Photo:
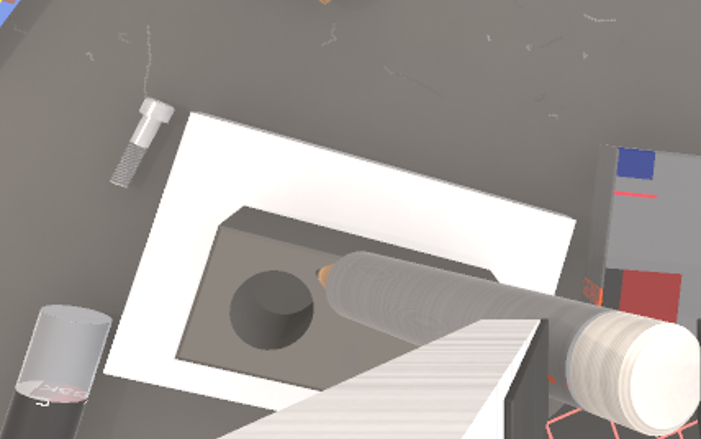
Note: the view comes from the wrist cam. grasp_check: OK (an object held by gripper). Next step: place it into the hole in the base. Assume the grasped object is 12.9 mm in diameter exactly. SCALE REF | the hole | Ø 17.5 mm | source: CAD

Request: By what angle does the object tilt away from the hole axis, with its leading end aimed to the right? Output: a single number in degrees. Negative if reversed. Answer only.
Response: -21.1
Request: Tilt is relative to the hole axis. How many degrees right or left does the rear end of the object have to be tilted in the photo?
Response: 21.1° left.
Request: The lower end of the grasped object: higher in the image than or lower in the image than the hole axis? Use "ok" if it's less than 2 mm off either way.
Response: Higher
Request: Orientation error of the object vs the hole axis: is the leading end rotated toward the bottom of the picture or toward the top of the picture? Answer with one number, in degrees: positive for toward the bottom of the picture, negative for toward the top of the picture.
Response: 1.5
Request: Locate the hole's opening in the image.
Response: [272, 310]
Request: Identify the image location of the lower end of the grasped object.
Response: [318, 272]
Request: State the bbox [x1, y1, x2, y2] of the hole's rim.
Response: [229, 270, 313, 349]
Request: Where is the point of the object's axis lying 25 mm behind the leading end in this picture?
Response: [361, 285]
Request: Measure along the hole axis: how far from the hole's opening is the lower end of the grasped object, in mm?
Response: Unclear from nearly end-on: probably 5 to 30 mm. A side view would help.
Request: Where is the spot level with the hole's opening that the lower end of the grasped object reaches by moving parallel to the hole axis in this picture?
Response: [320, 264]
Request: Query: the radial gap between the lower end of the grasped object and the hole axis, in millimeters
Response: 14
